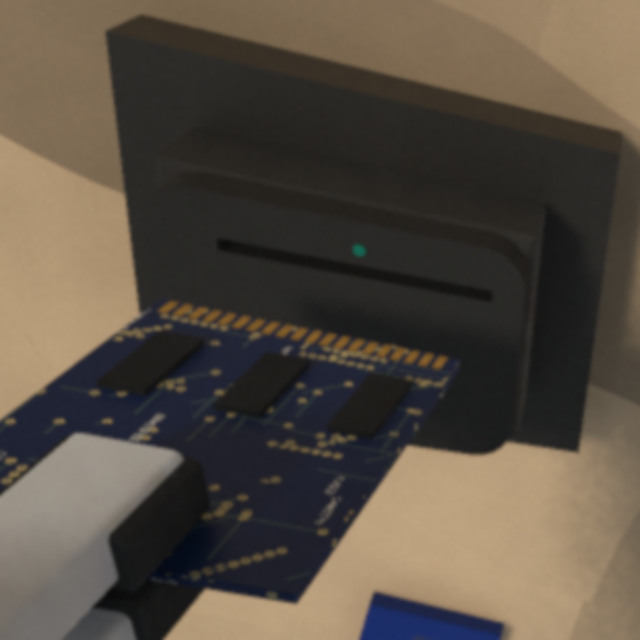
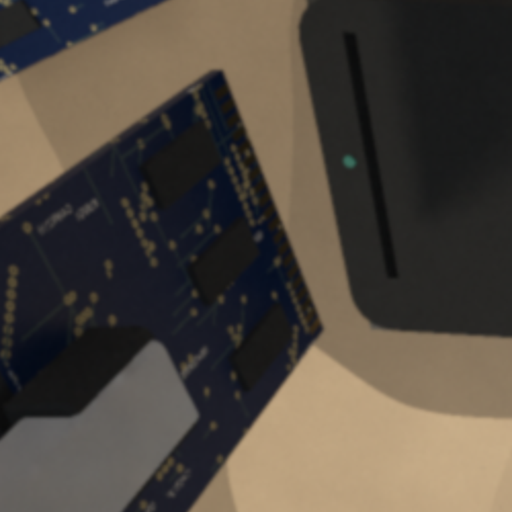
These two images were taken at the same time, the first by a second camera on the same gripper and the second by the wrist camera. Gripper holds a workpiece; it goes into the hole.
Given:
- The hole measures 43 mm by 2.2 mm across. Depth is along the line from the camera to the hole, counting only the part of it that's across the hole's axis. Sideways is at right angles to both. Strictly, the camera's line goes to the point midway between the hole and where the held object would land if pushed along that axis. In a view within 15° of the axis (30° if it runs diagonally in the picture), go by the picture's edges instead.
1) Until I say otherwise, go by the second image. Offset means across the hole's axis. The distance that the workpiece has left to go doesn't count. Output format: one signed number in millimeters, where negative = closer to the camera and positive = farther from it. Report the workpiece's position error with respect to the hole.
1.5

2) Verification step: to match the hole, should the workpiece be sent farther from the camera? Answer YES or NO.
NO

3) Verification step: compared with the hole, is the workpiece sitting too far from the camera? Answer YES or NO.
YES

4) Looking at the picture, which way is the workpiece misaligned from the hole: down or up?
Up

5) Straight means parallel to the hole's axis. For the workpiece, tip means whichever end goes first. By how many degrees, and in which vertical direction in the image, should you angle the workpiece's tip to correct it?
10° down

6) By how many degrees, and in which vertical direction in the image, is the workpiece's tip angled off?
10° up

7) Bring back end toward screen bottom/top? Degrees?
Toward screen top, 10°

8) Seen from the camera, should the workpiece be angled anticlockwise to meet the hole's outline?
No

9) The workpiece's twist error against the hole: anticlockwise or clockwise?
The twist error is anticlockwise.
